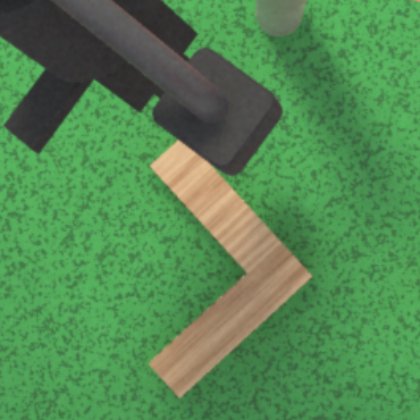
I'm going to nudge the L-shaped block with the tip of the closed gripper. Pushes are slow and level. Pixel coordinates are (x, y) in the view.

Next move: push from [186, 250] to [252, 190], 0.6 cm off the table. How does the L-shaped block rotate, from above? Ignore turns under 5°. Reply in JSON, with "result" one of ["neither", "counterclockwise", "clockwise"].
{"result": "clockwise"}
